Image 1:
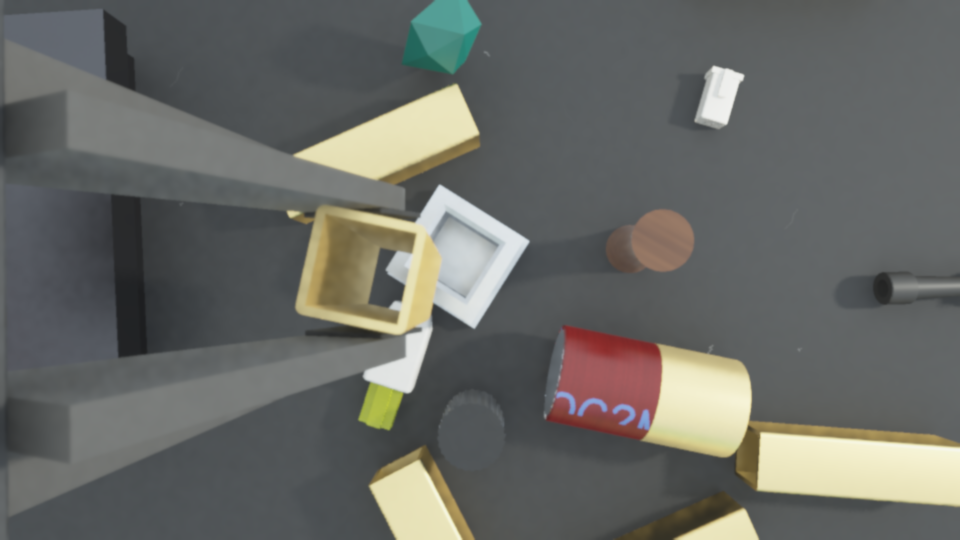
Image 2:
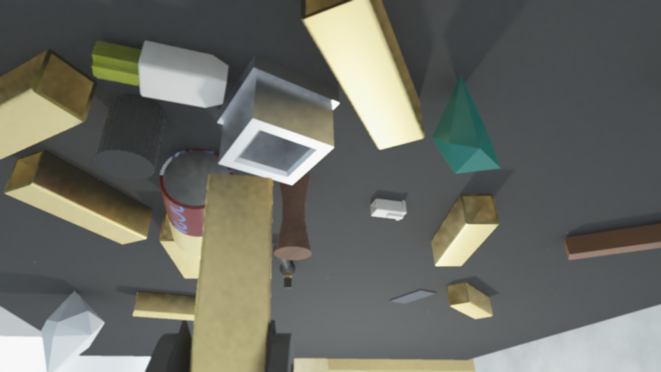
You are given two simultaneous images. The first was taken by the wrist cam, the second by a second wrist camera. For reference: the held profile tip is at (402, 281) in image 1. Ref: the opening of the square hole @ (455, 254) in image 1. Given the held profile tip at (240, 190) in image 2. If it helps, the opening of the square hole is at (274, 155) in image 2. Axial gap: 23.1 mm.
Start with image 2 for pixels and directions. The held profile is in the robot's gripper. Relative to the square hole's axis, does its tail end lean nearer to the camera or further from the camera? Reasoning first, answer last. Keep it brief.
If it were straight, the held profile would be seen about 61° from end-on
It's seen about 63° from end-on
Its tail end leans 63 - 61 = 2° further from the camera, so its leading end points nearer to the camera
So: further

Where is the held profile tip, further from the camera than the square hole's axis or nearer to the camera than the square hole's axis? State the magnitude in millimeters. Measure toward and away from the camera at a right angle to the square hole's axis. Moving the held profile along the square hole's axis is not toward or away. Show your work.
Leading end at (240, 190), square hole at (274, 155)
Gap along the axis ≈ 23.1 mm
Pushed straight in, it lands at (245, 133)
Its miss has a component of 19.4 px nearer to the camera
Scale that way ≈ 1.54 px/mm
Offset = 19.4 / 1.54 = 12.6 mm
So: 12.6 mm nearer

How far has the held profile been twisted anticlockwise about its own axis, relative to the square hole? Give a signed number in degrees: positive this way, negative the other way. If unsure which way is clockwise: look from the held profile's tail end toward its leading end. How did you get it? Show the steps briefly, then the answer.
Across its leading end, its midline runs from (208, 188) to (270, 191)
Matched to the square hole, that would run from (210, 183) to (267, 196)
So it's rolled about 21° anticlockwise
So: 21

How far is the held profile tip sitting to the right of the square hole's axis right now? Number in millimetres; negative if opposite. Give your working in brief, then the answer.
Leading end at (240, 190), square hole at (274, 155)
Gap along the axis ≈ 23.1 mm
Pushed straight in, it lands at (245, 133)
Its miss has a component of 30.9 px to the left
Scale that way ≈ 2.72 px/mm
Offset = 30.9 / 2.72 = 11.4 mm
So: -11.4

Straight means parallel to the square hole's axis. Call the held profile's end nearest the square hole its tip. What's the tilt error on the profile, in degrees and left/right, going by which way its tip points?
2° left

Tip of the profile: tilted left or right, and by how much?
Left by 2°

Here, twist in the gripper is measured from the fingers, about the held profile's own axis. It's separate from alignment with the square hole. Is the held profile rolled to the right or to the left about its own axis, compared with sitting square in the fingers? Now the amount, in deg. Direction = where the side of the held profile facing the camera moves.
12° right
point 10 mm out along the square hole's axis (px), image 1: (453, 252)
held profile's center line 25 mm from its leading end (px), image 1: (391, 278)
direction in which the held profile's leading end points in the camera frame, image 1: [-0.02, 0.05, 1.00]
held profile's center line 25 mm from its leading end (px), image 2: (235, 263)
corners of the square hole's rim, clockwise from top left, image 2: (261, 133), (312, 150), (286, 175), (238, 160)
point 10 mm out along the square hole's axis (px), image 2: (273, 177)
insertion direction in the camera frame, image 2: [-0.02, -0.87, 0.50]
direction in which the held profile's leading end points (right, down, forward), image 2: [-0.05, -0.88, 0.46]
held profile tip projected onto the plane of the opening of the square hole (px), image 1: (411, 282)
